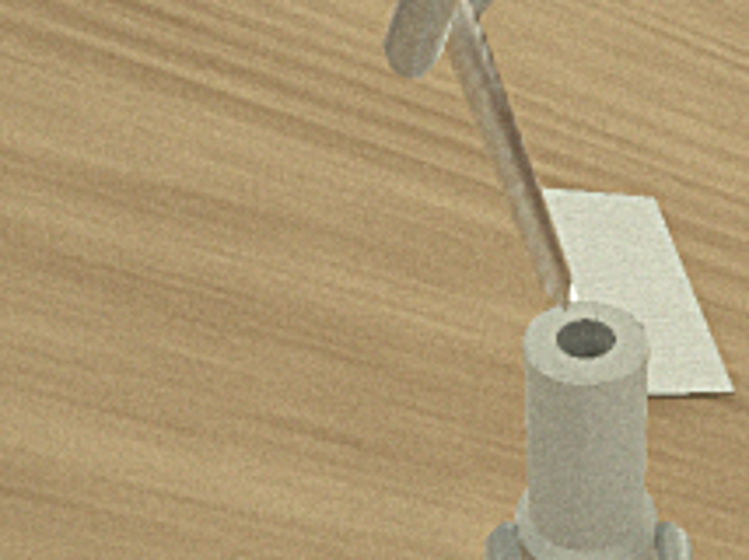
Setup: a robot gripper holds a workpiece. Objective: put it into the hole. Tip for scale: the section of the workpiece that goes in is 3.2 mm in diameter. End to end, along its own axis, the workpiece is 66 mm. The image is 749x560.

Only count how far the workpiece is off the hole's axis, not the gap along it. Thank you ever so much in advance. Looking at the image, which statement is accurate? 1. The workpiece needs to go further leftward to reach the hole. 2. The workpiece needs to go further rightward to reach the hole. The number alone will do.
2
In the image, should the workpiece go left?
No
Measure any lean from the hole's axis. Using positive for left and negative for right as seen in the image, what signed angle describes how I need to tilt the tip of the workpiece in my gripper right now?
12.1°
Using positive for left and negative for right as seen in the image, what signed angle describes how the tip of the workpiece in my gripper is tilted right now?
-12.1°
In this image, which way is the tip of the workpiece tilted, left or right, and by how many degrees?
Right, 12.1 degrees
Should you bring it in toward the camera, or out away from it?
Out away from it
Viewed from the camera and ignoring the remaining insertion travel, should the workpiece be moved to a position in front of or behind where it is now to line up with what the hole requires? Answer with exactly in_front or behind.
behind
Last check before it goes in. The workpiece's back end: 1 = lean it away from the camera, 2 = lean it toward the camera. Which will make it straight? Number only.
1
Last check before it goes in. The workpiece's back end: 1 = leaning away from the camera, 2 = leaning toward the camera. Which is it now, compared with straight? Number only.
2
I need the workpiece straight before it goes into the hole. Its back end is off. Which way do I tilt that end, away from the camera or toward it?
Away from the camera.
